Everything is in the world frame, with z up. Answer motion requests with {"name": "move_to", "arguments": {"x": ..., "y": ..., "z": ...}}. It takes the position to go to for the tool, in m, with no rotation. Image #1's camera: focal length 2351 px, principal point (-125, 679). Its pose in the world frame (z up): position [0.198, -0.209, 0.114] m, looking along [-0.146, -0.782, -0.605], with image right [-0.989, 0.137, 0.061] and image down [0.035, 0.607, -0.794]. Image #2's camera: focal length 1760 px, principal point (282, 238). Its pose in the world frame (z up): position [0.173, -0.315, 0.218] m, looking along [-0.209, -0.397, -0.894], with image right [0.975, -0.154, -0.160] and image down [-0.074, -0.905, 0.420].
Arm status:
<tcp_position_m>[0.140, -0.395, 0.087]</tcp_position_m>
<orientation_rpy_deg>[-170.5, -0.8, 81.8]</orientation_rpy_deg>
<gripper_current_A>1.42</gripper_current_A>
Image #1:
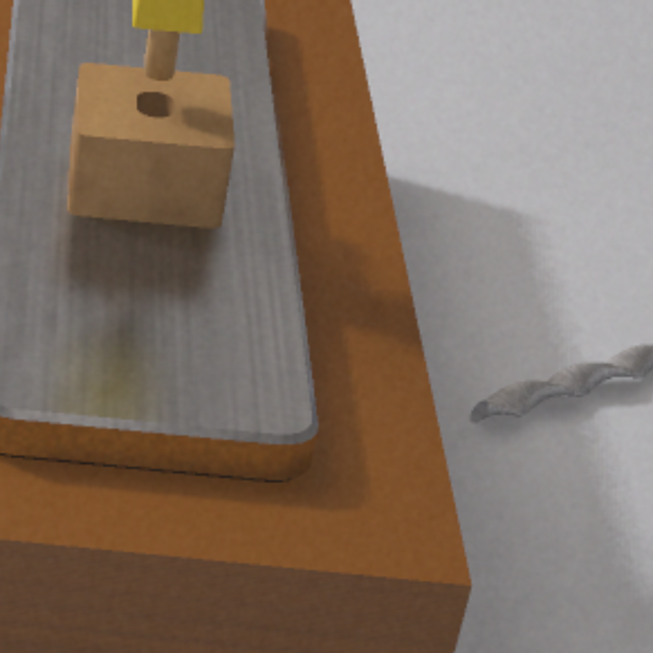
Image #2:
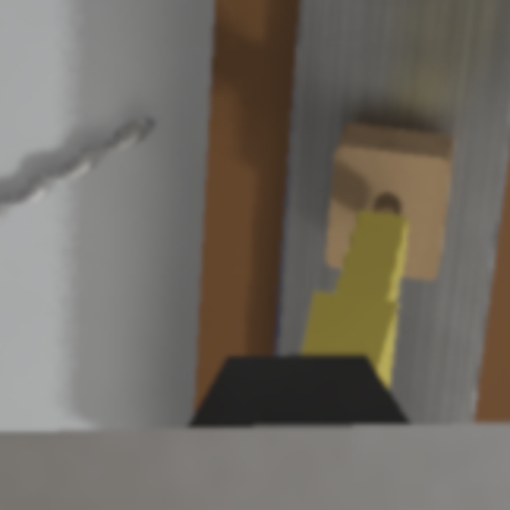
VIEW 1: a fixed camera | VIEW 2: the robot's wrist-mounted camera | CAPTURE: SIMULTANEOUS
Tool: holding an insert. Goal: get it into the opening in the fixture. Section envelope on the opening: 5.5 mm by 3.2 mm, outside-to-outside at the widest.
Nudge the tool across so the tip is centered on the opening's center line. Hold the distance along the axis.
{"name": "move_to", "arguments": {"x": 0.140, "y": -0.395, "z": 0.087}}
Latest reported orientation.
[-170.5, -0.8, 81.8]
